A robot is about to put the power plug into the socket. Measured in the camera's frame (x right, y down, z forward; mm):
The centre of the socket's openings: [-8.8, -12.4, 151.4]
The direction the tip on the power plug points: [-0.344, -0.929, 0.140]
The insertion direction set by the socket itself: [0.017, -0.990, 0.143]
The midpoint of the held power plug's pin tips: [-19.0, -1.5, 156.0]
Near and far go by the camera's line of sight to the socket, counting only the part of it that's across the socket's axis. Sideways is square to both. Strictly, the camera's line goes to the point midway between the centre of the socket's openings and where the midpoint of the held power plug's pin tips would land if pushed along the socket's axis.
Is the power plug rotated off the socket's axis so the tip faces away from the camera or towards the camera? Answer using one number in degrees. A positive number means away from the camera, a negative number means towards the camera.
+2

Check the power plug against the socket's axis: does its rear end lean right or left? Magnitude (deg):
21° right

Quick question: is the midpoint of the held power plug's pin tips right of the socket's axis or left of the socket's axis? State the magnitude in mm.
9 mm left

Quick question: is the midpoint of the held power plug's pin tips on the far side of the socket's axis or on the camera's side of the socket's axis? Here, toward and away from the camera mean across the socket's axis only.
Far side
